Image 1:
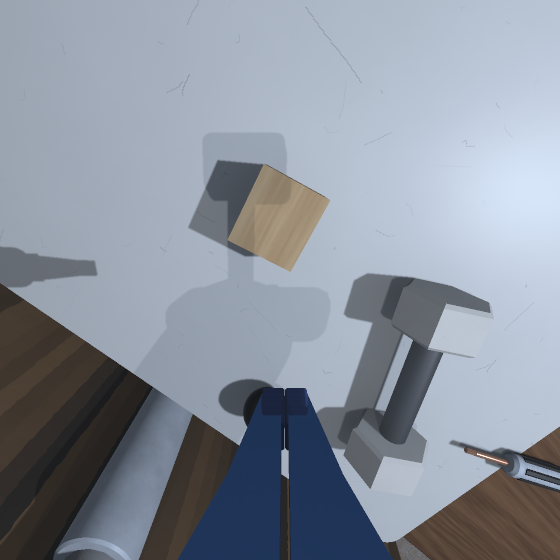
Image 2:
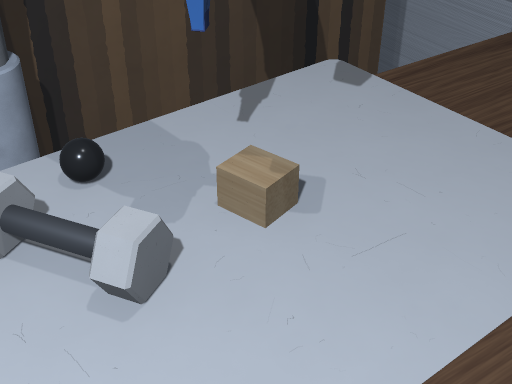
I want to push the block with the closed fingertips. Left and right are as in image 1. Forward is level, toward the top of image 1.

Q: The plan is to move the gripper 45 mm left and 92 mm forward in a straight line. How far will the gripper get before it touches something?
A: All the way
